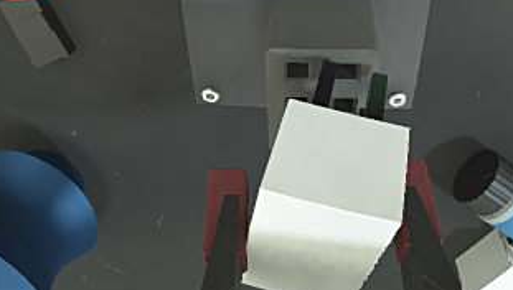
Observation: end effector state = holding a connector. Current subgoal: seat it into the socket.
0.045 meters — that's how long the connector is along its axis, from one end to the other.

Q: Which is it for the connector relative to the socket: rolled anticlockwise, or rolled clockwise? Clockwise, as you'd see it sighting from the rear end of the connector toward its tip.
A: clockwise

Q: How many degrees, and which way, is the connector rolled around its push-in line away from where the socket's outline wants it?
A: 10° clockwise.

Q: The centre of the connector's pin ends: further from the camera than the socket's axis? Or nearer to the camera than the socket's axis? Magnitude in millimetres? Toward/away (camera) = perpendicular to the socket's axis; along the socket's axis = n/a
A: nearer, 2.9 mm

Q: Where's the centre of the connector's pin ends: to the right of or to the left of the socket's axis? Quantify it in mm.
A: right, 5.4 mm

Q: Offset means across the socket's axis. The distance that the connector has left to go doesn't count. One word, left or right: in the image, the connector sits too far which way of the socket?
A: right

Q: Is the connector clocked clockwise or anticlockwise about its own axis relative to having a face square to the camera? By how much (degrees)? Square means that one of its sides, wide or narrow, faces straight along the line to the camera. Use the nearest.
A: clockwise, 5°

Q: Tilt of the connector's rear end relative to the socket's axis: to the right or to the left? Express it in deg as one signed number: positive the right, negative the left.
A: -9

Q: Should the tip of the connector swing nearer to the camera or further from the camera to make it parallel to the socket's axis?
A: nearer

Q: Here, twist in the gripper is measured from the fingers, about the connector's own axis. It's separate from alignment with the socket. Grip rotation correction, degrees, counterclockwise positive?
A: +11°

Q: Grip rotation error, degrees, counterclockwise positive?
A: -11°

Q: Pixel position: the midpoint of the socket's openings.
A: [320, 106]

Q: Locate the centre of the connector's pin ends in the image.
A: [342, 108]

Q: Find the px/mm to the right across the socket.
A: 3.9

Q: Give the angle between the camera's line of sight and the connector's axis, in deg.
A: 44°

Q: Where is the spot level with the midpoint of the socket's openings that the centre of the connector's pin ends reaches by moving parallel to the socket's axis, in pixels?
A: [342, 98]

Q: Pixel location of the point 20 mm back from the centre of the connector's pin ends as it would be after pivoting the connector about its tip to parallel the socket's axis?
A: [343, 172]
